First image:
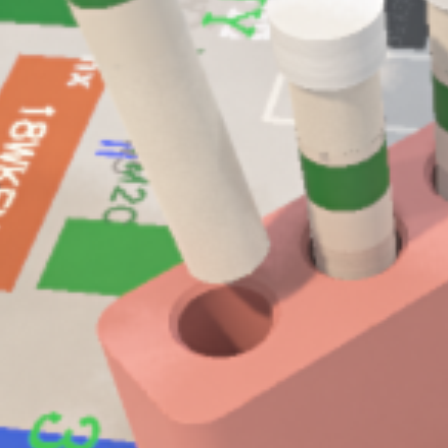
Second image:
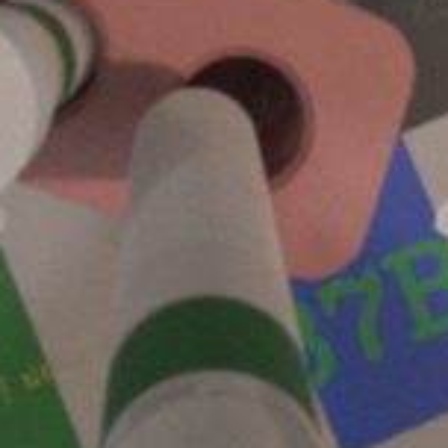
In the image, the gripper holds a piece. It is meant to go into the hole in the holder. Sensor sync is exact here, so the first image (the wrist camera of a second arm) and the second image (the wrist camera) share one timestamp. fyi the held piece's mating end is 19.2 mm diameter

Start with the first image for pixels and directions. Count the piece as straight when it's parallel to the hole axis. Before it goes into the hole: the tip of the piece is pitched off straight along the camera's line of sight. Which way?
Toward the lens

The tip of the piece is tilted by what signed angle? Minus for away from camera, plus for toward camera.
+4.5°

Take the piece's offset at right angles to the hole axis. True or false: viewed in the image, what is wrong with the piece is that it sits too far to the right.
True

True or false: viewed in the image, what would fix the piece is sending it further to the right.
False

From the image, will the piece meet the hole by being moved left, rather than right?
Yes

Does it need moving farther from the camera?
No.

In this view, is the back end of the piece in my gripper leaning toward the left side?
Yes
